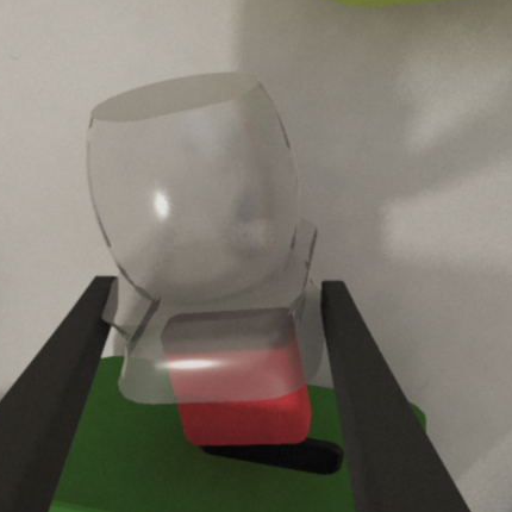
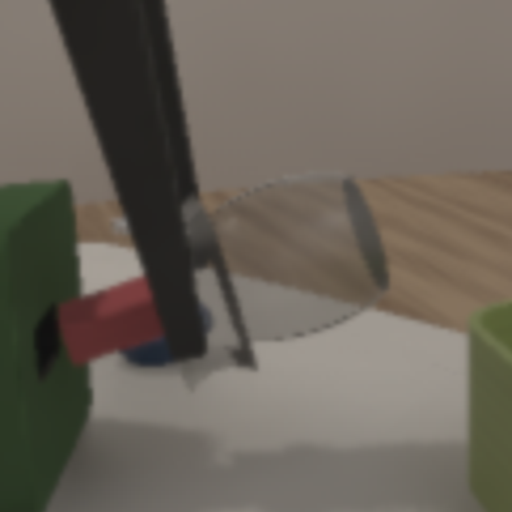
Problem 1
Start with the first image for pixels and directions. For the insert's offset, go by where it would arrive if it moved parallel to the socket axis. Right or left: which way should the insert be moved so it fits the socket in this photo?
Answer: right

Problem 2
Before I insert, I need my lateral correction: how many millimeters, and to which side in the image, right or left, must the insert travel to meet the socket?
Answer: 4.6 mm, right

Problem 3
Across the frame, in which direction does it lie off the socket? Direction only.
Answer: left

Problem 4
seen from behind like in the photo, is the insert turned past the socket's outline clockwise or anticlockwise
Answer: anticlockwise

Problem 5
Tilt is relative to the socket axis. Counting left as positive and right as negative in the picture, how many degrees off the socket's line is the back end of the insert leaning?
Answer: 13°

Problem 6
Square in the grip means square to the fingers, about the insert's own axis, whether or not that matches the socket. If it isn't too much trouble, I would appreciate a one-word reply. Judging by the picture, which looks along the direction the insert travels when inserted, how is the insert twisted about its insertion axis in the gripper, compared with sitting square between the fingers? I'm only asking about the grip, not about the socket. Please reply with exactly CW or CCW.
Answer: CW

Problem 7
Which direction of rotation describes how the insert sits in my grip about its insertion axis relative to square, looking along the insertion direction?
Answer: Clockwise

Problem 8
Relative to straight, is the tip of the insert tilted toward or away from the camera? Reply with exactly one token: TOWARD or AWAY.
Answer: AWAY

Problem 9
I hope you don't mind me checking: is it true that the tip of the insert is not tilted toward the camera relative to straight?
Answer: Yes

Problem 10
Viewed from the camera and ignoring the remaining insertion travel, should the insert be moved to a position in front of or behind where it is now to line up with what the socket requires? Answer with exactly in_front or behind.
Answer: in_front

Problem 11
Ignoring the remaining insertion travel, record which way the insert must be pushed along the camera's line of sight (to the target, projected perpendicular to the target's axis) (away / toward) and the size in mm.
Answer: Toward, 0.8 mm
